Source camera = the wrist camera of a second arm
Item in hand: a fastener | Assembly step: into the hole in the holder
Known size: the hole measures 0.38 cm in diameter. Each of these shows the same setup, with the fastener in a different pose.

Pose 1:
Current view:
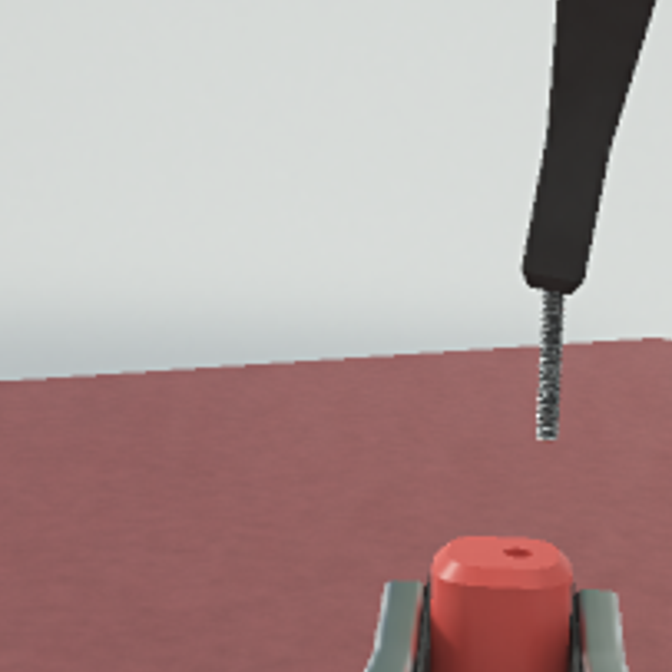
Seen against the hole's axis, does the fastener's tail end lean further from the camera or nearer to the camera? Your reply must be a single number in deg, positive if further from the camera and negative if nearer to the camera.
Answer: -2.1
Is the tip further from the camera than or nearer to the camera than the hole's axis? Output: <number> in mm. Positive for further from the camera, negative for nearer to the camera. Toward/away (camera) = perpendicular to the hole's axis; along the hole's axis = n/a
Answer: -2.1
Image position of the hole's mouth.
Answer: (518, 553)
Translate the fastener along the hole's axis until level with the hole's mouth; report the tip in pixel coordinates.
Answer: (541, 559)

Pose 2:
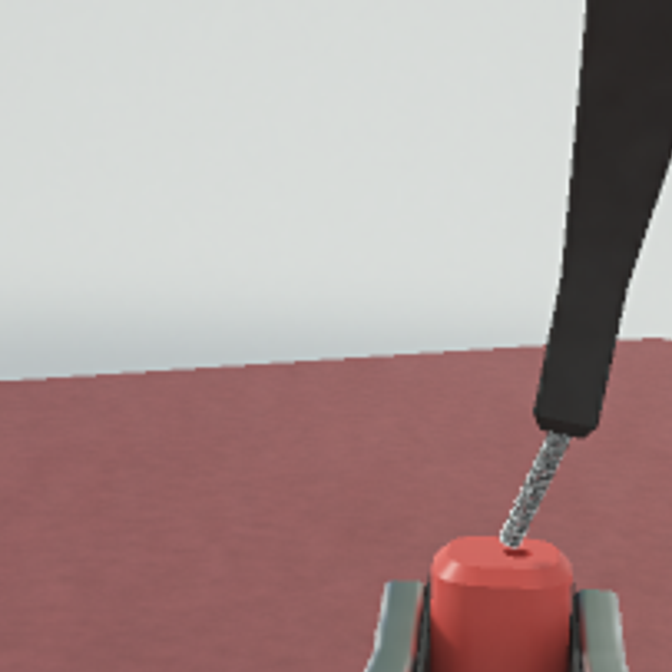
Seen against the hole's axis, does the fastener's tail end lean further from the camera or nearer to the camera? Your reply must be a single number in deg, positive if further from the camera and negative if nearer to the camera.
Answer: -22.1
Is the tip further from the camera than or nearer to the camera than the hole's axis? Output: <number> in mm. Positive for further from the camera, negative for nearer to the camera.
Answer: -3.3
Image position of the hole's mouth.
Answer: (518, 553)
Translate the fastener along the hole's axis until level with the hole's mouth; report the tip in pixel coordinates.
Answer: (508, 560)

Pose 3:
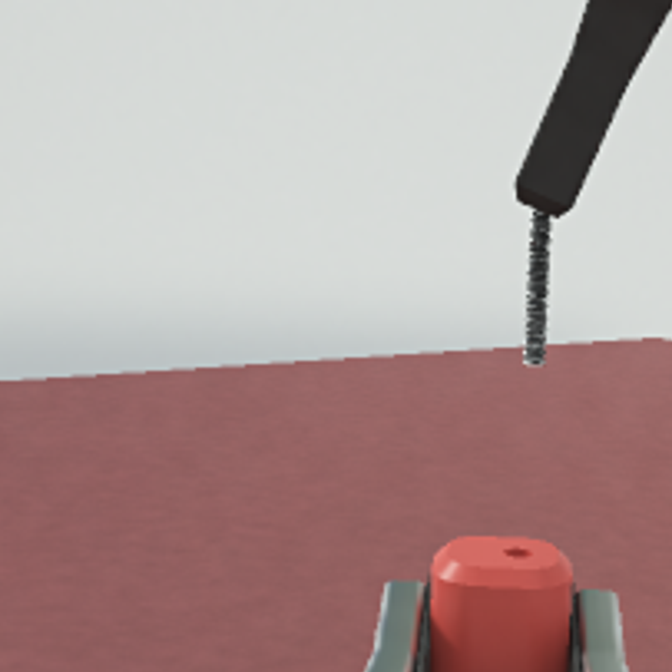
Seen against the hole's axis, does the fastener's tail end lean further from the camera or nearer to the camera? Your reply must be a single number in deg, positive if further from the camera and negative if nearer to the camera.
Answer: +0.1
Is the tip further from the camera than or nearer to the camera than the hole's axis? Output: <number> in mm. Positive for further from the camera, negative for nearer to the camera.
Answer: +0.4
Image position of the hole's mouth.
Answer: (518, 553)
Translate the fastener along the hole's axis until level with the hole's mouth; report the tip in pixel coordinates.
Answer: (525, 552)

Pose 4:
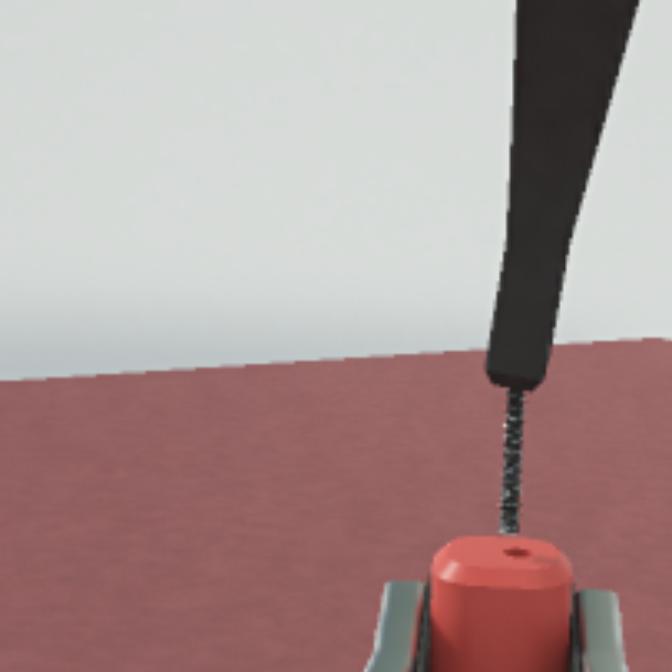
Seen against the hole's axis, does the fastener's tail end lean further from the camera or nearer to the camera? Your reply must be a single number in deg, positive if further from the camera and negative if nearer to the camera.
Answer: +10.7
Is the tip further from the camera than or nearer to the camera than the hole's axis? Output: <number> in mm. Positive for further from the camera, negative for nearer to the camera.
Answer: -1.5
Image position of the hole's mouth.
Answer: (518, 553)
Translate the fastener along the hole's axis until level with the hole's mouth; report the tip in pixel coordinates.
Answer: (507, 555)

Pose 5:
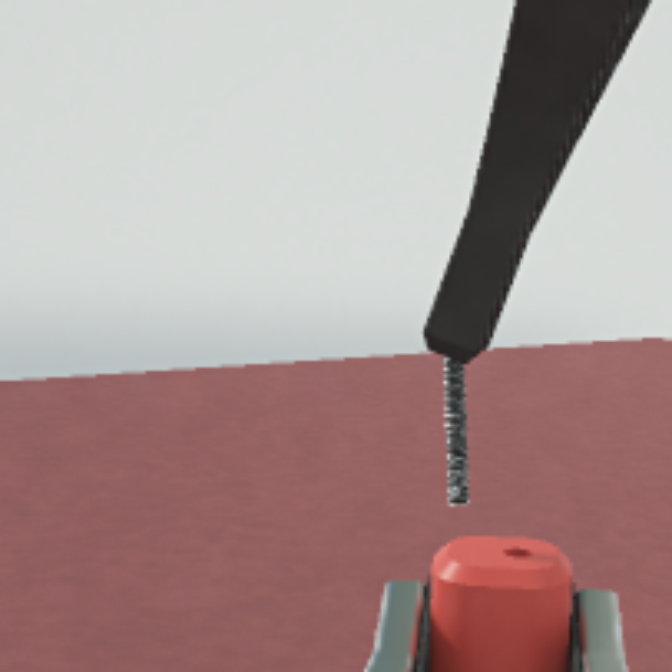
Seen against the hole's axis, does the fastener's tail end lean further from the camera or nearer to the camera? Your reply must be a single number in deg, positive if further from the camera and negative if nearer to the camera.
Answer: +2.0
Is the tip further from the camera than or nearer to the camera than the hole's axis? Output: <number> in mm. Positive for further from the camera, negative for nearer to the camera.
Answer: +1.7
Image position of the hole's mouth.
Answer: (518, 553)
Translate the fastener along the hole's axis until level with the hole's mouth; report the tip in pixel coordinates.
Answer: (457, 546)

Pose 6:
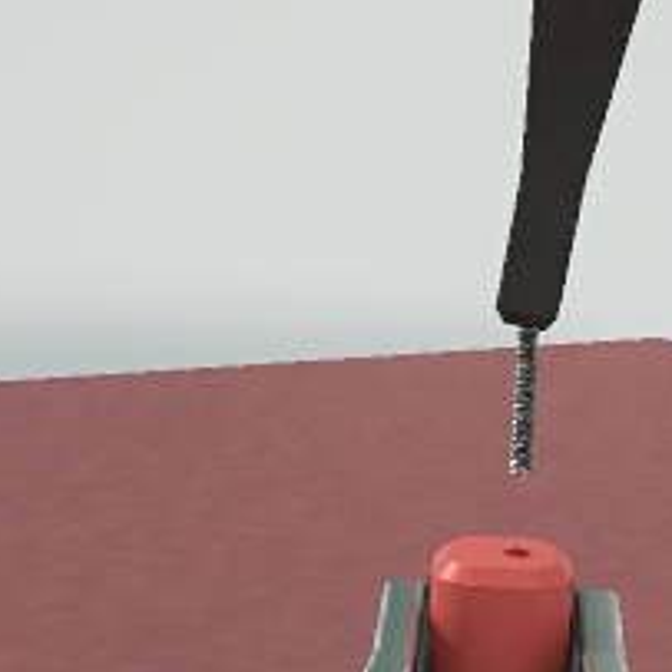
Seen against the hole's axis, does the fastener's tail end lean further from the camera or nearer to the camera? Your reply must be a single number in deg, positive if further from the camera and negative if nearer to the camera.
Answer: 0.0
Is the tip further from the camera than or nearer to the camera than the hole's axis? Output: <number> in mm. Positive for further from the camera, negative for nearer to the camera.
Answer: 0.0
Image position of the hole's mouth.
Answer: (518, 553)
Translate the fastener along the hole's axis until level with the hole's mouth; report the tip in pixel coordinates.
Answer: (518, 553)

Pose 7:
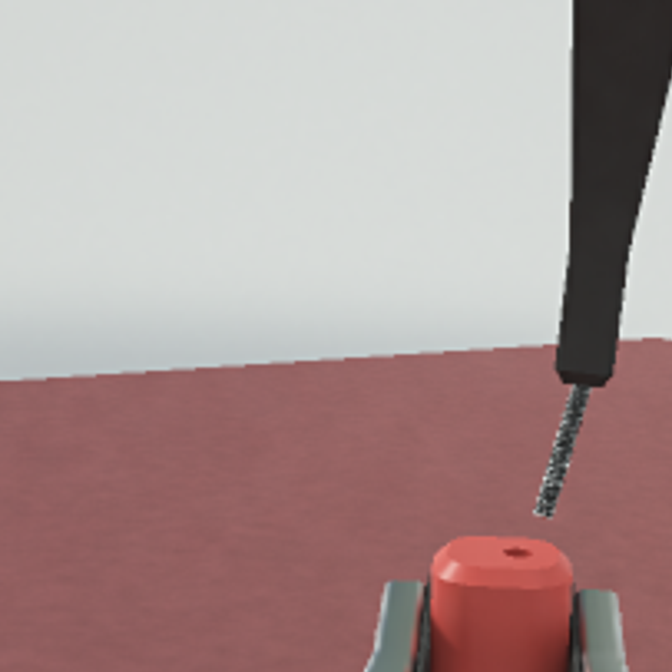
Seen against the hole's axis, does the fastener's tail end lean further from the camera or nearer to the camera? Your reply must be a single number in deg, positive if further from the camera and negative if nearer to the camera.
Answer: +1.5
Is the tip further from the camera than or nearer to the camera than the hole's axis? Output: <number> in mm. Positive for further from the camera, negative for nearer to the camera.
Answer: +9.1
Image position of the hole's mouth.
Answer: (518, 553)
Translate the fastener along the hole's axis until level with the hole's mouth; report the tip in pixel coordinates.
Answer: (542, 533)
